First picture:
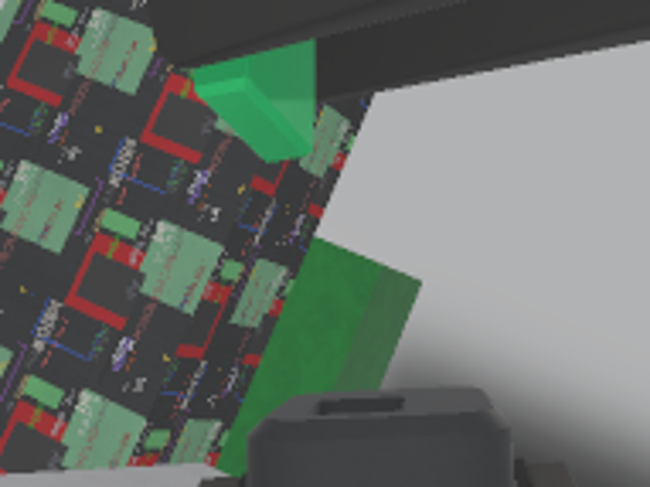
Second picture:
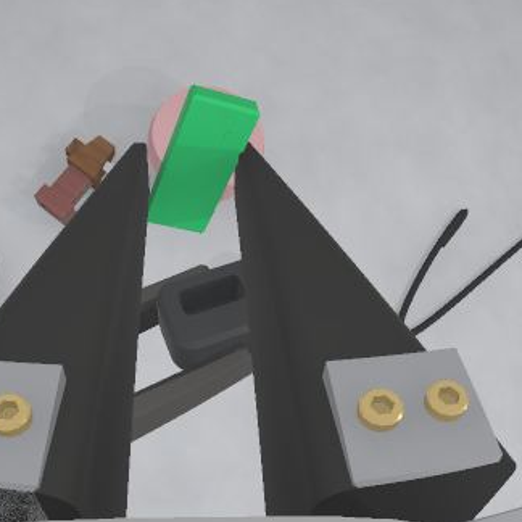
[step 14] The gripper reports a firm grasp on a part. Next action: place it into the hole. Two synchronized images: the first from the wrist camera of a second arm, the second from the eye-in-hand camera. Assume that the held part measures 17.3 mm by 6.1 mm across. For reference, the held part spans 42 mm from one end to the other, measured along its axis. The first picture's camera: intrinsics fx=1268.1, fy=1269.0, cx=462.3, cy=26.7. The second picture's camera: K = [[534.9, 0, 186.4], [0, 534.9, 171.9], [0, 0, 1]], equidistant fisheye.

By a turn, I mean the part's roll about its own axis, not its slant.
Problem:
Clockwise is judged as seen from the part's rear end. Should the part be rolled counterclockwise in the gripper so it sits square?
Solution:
no
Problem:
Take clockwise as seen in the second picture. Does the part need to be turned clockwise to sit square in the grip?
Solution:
yes
